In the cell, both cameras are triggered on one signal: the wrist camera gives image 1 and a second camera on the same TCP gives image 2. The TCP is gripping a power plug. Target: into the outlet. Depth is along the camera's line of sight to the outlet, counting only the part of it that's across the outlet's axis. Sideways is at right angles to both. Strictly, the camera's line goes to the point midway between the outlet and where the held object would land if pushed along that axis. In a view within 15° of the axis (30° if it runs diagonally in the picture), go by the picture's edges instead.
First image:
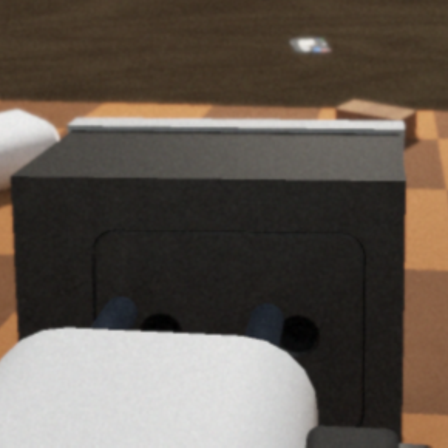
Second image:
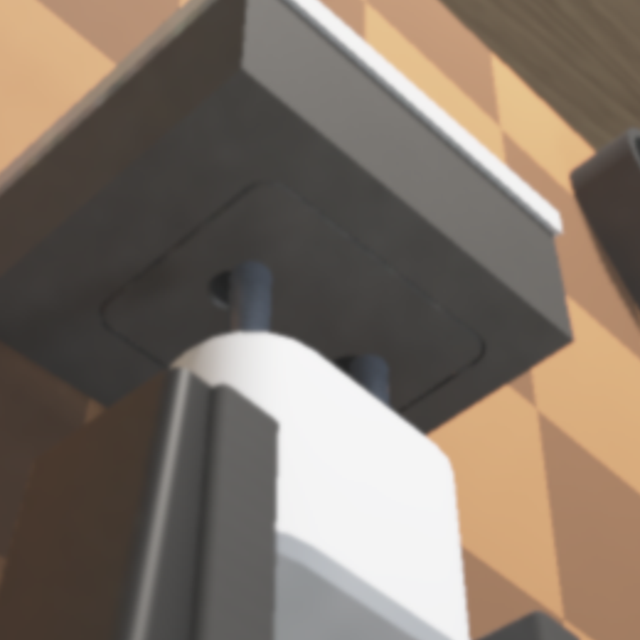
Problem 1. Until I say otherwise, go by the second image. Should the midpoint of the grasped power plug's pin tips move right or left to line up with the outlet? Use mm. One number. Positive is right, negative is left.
-1.9
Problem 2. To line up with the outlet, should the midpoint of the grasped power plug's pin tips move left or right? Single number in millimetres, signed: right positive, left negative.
-1.9
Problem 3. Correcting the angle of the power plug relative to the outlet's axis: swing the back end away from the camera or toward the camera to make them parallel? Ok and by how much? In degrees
0.0 deg
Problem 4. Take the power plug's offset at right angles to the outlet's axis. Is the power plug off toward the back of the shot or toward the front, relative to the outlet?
Toward the front
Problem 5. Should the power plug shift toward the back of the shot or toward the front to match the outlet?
Toward the back
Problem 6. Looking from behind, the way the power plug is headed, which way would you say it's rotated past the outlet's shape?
Clockwise.
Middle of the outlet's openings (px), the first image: (229, 335)
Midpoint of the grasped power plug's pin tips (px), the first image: (194, 313)
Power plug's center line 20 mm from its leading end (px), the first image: (145, 428)
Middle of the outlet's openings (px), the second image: (294, 333)
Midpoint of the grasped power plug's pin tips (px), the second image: (311, 320)
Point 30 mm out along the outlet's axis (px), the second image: (290, 542)
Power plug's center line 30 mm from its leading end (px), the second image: (310, 540)
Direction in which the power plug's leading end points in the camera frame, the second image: [-0.01, -0.64, 0.77]
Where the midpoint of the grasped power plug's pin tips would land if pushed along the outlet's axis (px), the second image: (311, 290)
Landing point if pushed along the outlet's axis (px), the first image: (204, 292)
